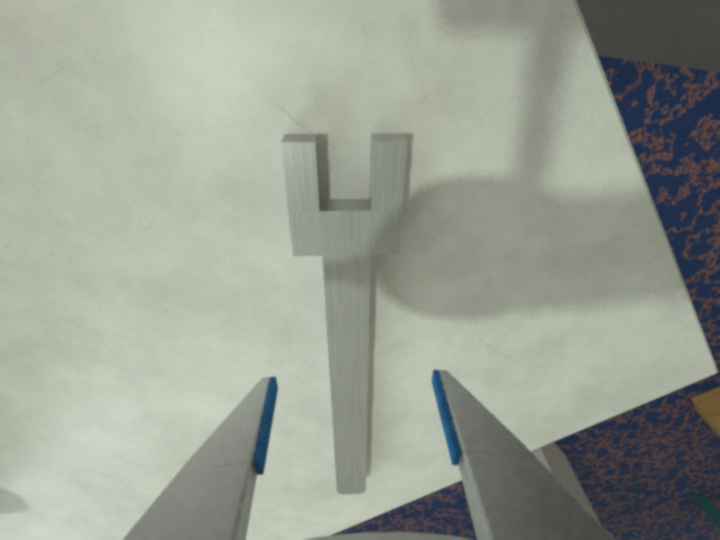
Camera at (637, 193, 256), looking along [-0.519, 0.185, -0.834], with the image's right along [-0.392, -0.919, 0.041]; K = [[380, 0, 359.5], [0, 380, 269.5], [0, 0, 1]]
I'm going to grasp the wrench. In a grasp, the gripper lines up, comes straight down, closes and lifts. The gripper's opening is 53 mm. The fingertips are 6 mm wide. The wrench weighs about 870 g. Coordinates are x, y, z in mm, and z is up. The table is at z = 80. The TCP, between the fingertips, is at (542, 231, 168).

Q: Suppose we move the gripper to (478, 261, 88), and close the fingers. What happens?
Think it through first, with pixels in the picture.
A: Open fingertips: (305, 355) and (391, 352)
Their height above the table: 8 mm
Way in: clear.
The fingers overlap it by 6 mm from their tips.
Width at the pads: 23 mm
Once gripped, the pads press on it head-on.
Weight: about 870 g
Center of mass: (348, 353), 1 mm horizontally from the middle of where it's gripped
The pads can hold that.
Answer: It's held firmly, and lifts cleanly.

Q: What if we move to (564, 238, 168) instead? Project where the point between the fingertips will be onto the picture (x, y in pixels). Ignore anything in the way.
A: (307, 342)

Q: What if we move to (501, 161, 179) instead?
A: (592, 415)

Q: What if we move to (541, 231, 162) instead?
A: (357, 368)

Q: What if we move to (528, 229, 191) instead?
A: (382, 462)
